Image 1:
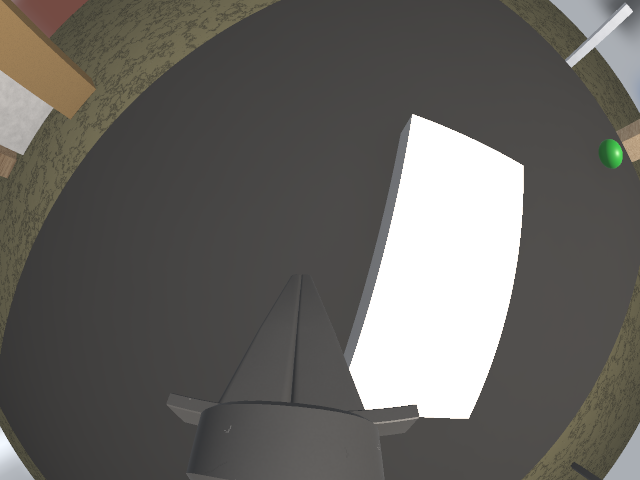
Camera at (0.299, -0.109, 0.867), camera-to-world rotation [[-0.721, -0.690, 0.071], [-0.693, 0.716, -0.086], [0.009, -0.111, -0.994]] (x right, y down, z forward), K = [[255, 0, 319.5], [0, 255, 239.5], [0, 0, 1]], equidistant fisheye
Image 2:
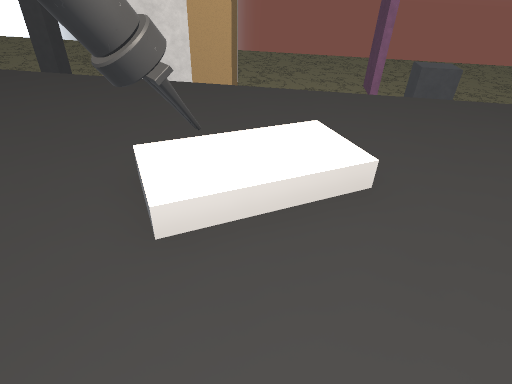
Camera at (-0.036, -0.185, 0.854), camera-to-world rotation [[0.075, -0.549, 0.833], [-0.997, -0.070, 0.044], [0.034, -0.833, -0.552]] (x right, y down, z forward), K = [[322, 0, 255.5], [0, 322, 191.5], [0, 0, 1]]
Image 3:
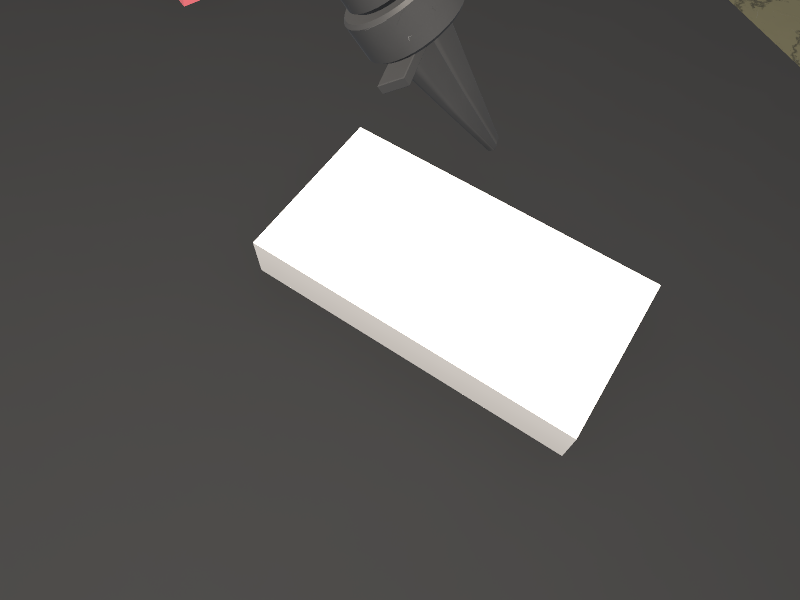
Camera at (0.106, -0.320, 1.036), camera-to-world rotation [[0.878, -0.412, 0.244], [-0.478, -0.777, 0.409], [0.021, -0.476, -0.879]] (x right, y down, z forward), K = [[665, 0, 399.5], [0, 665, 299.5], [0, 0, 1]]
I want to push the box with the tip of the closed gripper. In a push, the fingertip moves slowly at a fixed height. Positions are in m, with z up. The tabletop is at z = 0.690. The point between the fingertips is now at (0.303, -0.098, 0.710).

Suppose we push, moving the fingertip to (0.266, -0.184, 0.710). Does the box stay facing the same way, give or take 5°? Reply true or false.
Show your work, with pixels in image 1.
The push goes from (301, 276) to (431, 219).
In image 1, it goes mostly right.
The center of mass is at (446, 273).
The push's line passes above the center of mass.
Pushing right, above the center of mass, turns it clockwise.
Answer: false
